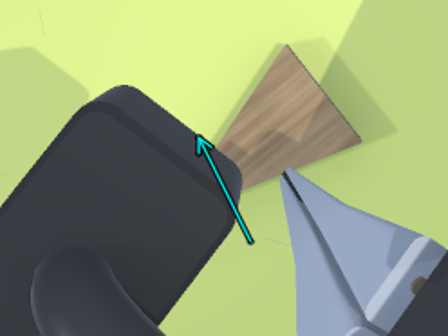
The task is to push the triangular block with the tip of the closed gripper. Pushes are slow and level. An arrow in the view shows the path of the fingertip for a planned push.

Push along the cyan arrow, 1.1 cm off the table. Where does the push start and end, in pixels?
From (250, 241) to (198, 137)

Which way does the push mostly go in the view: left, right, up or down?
up

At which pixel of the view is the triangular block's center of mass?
(273, 132)

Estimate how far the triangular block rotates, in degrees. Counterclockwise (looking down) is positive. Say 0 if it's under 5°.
-35
